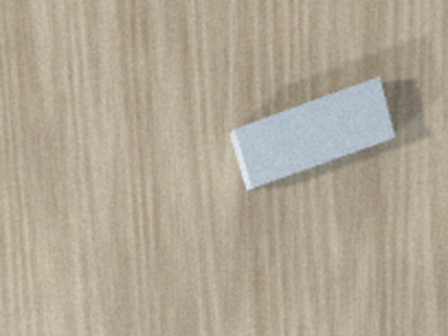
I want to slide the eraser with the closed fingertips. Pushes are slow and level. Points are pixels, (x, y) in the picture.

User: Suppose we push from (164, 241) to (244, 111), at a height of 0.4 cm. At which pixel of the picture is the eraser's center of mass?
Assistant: (310, 135)

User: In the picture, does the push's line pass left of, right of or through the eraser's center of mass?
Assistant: Left of it

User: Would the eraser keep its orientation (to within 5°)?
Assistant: No.
